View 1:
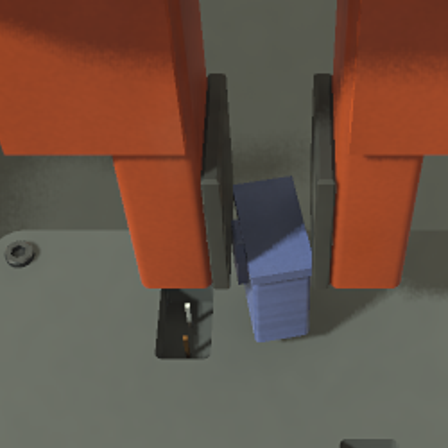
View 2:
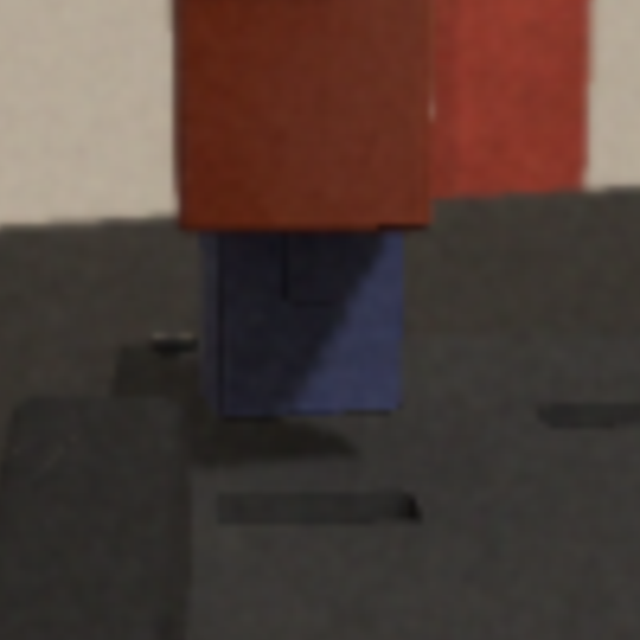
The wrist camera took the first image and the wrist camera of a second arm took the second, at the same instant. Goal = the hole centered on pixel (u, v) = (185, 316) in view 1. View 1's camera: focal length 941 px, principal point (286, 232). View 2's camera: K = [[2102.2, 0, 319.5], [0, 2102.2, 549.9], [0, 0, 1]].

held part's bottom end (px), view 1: (274, 299)
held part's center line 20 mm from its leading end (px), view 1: (272, 225)
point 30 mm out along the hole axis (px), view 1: (166, 206)
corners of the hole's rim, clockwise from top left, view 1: (161, 277), (214, 277), (210, 358), (154, 358)
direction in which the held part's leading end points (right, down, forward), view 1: [0.00, 0.58, 0.82]
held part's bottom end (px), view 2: (300, 404)
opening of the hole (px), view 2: (316, 507)
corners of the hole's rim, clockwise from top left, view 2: (214, 493), (412, 490), (422, 522), (214, 525)
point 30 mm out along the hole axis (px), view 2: (316, 104)
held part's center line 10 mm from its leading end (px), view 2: (300, 283)
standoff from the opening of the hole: 4.6 mm
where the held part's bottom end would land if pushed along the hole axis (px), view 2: (300, 459)
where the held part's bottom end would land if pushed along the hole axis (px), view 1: (274, 313)
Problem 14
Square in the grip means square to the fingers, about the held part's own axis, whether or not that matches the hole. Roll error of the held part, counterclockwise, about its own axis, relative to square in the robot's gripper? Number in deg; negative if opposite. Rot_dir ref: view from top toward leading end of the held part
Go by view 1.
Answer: +11
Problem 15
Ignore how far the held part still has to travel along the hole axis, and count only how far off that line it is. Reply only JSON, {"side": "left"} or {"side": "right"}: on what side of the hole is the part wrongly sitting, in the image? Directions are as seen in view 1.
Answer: {"side": "right"}
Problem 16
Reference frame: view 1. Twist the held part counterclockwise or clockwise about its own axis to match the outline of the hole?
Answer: clockwise
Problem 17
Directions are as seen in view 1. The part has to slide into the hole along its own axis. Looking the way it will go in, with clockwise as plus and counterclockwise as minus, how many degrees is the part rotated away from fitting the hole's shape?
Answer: -11°
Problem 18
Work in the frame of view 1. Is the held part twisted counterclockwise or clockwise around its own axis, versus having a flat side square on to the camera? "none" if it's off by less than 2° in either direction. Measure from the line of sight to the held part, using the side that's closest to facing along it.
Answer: counterclockwise
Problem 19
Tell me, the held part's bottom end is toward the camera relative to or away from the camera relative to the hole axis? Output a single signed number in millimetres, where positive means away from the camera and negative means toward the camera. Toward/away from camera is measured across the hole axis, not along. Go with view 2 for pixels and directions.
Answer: +14.5
